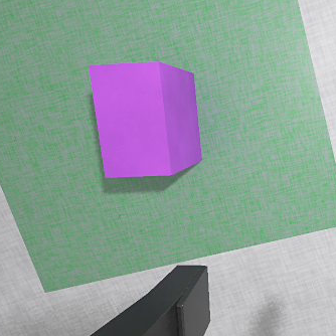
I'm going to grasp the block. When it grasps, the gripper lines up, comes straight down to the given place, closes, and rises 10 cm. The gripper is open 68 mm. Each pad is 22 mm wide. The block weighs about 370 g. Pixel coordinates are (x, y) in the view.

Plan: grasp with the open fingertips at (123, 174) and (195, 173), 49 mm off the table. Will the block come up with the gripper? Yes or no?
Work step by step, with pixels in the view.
Way in: clear.
The fingers overlap it by 35 mm from their tips.
Width at the pads: 55 mm
Once gripped, the pads press on it head-on.
Weight: about 370 g
Center of mass: (154, 120), 44 mm horizontally from the middle of where it's gripped
The pads can hold that.
Answer: Yes
